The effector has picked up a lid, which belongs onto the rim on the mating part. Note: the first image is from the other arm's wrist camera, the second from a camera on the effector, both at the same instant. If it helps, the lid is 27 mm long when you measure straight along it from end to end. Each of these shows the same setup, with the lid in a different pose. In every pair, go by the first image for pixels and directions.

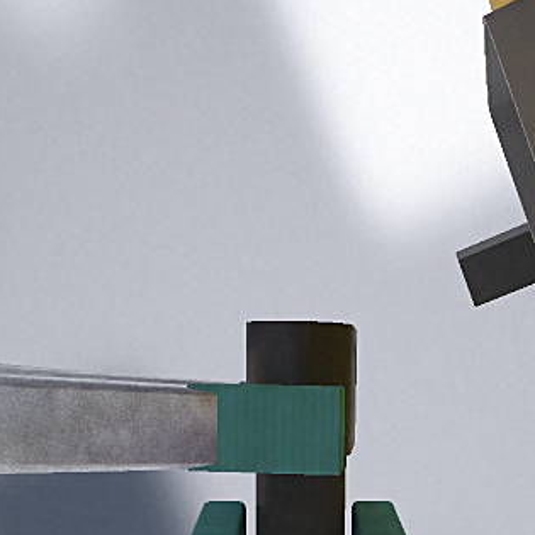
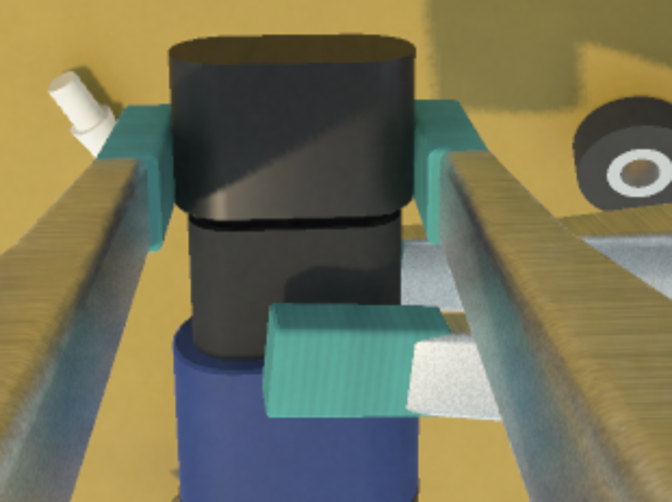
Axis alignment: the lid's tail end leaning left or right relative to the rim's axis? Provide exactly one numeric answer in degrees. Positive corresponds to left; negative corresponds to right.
0
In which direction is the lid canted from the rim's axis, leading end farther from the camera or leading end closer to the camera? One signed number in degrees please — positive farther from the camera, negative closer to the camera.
0
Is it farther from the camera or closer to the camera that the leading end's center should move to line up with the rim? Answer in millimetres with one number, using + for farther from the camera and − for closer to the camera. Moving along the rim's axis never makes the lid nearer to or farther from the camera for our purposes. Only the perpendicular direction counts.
0.0
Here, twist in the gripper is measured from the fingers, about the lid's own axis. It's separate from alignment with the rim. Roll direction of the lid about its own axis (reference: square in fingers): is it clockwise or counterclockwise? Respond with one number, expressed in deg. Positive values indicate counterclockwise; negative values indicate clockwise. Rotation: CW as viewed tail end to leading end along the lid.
0
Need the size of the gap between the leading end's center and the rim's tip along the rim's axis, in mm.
2.8 mm

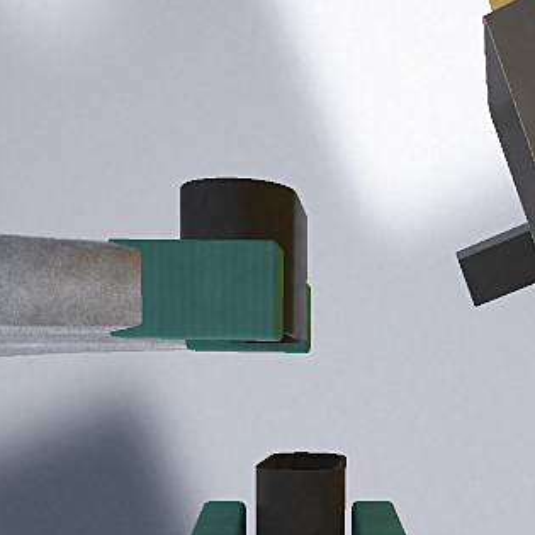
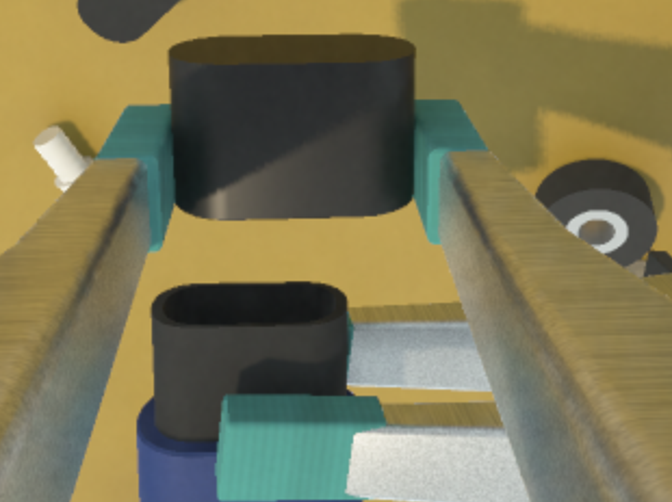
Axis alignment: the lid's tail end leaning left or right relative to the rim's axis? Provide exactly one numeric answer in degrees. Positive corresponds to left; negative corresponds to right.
0
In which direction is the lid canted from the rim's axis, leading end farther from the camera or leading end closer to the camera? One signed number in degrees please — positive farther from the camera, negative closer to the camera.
-1
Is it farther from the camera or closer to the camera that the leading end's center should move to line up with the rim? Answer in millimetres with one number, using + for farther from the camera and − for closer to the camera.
7.1
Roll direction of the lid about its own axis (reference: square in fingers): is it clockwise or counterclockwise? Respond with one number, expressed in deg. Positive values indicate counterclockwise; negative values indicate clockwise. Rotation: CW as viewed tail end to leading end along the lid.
0
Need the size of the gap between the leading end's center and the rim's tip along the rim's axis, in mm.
26.9 mm

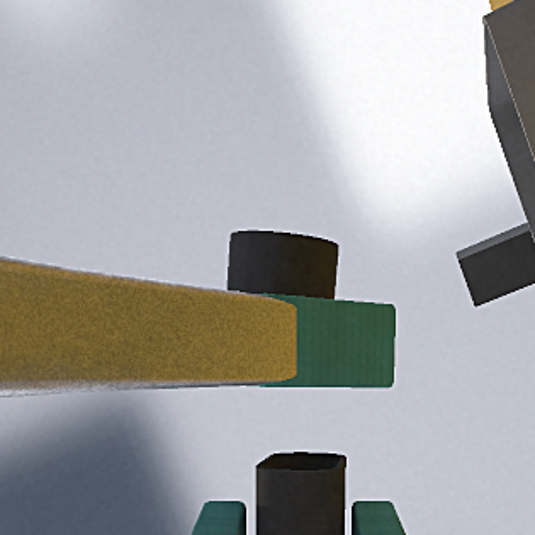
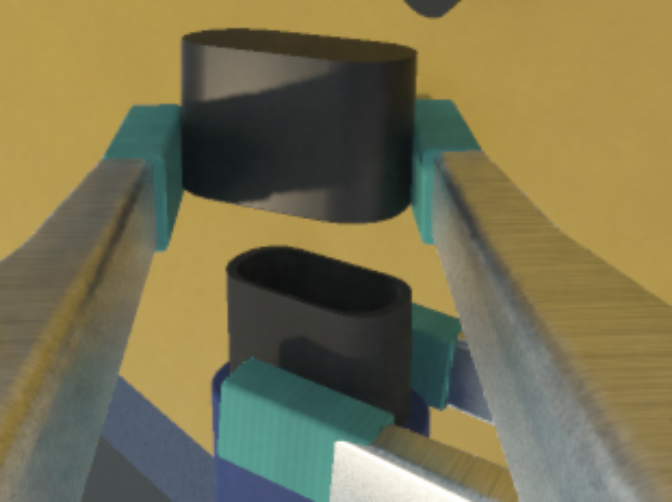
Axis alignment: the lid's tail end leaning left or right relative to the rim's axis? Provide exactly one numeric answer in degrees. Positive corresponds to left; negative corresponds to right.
-4
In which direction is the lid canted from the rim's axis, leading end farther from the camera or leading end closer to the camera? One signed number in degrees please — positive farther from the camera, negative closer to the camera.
0
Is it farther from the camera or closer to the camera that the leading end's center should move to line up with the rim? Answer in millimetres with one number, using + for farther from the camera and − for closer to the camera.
-0.7
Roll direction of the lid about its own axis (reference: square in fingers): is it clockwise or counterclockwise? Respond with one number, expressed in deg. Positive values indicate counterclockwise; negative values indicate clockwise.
-28
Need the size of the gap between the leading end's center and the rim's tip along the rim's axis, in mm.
19.6 mm
